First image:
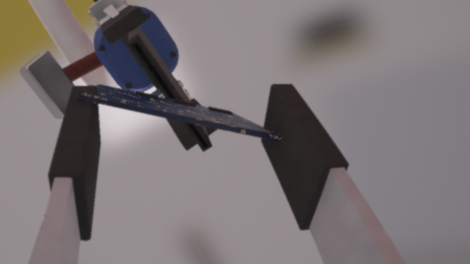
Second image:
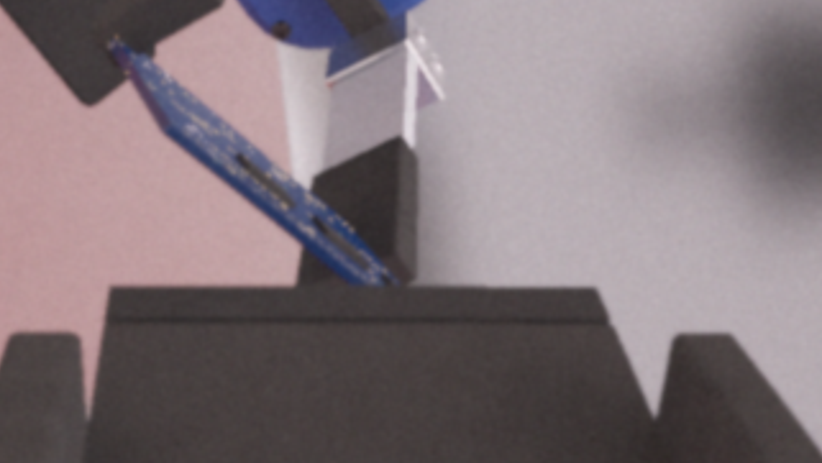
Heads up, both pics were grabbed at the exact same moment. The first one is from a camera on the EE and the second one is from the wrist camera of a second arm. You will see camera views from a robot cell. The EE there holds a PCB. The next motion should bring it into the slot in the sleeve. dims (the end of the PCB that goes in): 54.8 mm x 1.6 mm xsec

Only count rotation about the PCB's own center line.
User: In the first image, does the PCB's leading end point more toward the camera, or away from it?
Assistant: Away
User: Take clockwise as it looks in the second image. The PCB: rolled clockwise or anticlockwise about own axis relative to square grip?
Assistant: Anticlockwise
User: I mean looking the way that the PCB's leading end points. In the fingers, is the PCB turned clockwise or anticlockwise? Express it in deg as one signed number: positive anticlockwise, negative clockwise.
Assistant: -13
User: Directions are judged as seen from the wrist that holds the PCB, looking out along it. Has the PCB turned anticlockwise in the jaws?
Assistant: No
